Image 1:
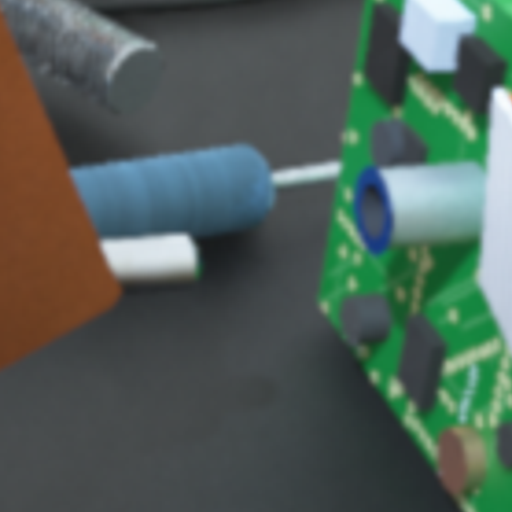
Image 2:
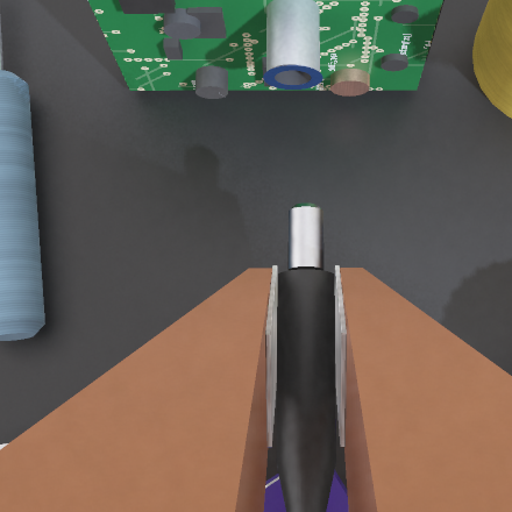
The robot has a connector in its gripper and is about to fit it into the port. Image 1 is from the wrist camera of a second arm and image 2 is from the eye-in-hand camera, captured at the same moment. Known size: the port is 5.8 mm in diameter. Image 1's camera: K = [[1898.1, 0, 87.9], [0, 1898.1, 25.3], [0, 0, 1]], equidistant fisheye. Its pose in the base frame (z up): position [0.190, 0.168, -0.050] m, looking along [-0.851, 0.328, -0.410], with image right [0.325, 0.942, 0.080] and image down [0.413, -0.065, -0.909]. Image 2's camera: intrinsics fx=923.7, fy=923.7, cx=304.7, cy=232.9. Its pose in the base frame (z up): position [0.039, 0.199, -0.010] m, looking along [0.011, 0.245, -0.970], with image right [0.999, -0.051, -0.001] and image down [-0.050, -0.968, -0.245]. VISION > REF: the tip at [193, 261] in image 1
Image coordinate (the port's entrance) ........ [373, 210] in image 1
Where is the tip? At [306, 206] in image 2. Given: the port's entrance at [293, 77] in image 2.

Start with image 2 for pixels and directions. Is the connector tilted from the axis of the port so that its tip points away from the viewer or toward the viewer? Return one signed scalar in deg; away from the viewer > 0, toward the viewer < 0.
0

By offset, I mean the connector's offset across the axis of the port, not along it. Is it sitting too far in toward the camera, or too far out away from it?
Too far out away from it

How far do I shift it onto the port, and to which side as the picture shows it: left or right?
2.1 mm to the left

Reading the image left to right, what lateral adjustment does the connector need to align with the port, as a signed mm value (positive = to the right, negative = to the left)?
-2.1 mm

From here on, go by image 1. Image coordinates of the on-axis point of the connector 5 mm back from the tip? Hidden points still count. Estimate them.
[146, 265]

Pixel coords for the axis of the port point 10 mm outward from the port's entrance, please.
[285, 218]

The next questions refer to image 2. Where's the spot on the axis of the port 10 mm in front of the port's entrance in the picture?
[292, 137]

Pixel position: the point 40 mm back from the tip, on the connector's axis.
[306, 470]

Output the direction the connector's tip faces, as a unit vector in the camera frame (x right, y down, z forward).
[0.00, -0.97, 0.24]

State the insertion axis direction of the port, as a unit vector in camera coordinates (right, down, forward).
[0.00, -0.97, 0.24]

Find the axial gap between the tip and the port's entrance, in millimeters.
20.4 mm

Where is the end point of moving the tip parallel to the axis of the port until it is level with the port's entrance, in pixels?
[305, 85]

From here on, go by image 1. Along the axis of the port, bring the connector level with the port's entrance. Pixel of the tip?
[376, 244]

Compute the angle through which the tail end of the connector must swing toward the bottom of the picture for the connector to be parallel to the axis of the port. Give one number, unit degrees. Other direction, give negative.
0
